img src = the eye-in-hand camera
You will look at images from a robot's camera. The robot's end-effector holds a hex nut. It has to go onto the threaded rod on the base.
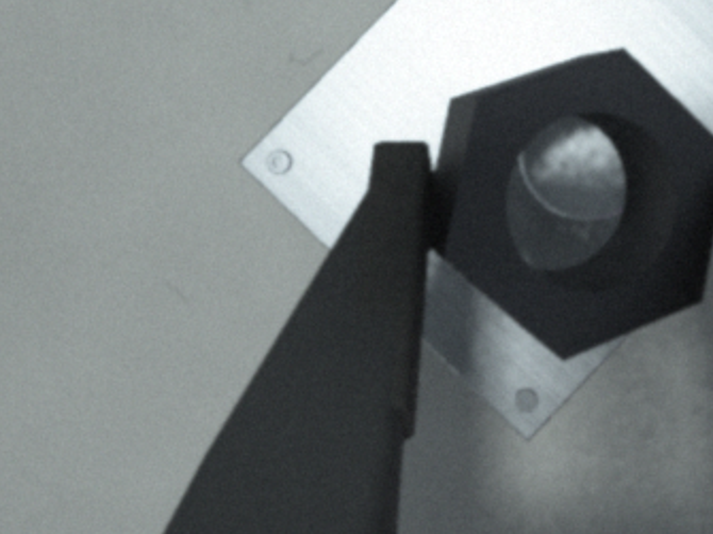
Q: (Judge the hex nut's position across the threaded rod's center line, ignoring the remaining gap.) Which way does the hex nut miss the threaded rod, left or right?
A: left
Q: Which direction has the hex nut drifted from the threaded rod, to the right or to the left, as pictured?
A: It has drifted to the left.
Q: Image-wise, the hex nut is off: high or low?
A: Low
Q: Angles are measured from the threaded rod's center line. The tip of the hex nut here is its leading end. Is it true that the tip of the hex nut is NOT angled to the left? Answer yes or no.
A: no
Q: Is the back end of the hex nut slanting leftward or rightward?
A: It slants rightward.
